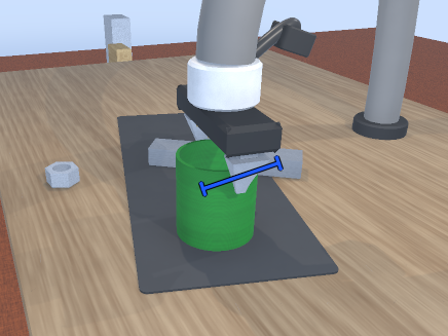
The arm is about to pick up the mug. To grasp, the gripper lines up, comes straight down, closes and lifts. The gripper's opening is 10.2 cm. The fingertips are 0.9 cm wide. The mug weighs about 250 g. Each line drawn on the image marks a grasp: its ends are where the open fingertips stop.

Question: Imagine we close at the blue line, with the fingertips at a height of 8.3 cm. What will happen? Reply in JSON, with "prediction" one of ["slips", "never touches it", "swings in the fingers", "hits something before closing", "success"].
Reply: {"prediction": "slips"}
